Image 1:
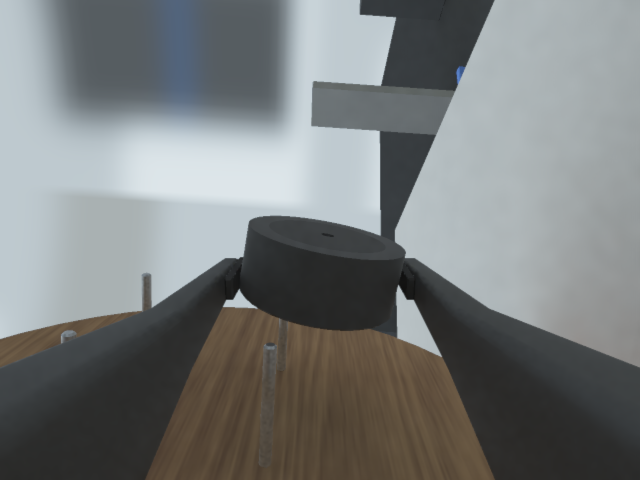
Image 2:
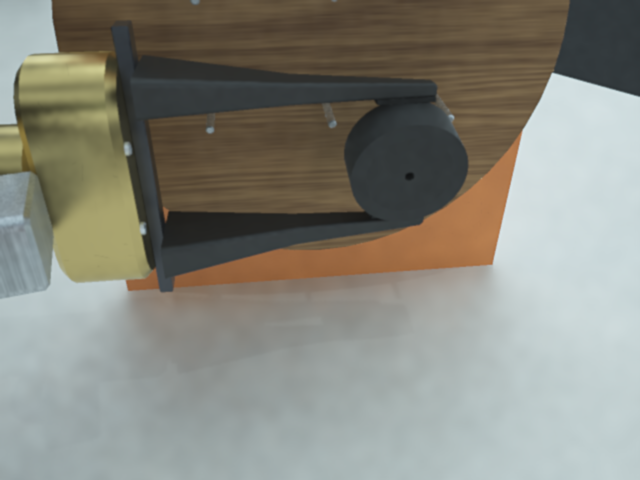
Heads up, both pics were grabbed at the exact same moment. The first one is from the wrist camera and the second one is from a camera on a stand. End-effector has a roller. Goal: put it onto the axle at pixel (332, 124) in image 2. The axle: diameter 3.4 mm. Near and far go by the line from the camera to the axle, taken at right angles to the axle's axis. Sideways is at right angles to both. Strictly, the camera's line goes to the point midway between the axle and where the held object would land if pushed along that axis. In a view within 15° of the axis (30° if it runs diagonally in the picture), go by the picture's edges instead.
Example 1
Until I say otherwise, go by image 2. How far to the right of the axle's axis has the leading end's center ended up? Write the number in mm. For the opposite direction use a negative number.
22.3
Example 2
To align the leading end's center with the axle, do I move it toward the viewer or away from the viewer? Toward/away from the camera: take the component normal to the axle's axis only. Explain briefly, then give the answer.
Image 2: leading end at (399, 148), axle at (332, 124)
Image 1: leading end at (315, 297), axle at (270, 344)
Let g be the gap along the axis, d the offset away from image 2's camera, and s the offset to the right in image 2
s ≈ 22.3 mm
In image 2 it looks 18.2 mm out along the axis: 0.44 g + 0.89 d - 0.09 s = 18.2
In image 1 it looks 14.8 mm out along the axis: 0.9 g + 0.13 d + 0.42 s = 14.8
Solving: g = 3.0 mm, d = 21.2 mm
Answer: Toward
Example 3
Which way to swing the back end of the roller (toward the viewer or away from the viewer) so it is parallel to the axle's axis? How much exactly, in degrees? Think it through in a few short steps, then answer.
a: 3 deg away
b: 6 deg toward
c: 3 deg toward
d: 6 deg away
Leading end at (399, 148)
20 mm back along its center line: (409, 175)
If it were straight, that would be at (410, 170)
The difference has a component of 4.5 px away from the viewer
At about 2.07 px/mm, that's 4.5 / 2.07 = 2.2 mm
Its back end leans asin(2.2 / 20) = 6° that way, so its leading end points toward the viewer
Answer: b
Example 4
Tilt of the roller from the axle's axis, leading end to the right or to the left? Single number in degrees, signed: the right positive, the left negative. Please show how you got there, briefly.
Leading end at (399, 148)
20 mm back along its center line: (409, 175)
If it were straight, that would be at (410, 170)
The difference has a component of 2.5 px to the left
At about 2.5 px/mm, that's 2.5 / 2.5 = 1.0 mm
Its back end leans asin(1.0 / 20) = 3° that way, so its leading end points to the right
Answer: 3
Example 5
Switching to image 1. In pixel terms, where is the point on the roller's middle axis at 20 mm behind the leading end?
(327, 236)
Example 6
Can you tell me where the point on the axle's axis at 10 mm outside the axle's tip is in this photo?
(272, 307)
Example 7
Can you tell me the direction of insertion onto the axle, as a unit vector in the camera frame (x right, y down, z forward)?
[-0.07, 0.97, 0.21]
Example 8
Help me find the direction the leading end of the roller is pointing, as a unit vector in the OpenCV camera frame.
[-0.19, 0.96, 0.21]
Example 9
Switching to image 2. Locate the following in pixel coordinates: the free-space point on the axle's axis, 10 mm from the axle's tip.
(335, 135)
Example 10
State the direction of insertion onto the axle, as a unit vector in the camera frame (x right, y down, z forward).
[-0.12, -0.58, 0.80]
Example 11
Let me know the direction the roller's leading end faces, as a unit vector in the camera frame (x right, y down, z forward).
[-0.11, -0.68, 0.73]
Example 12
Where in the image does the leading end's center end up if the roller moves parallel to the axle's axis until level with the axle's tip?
(397, 144)
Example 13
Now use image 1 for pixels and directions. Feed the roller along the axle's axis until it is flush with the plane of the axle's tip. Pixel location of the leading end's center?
(314, 306)
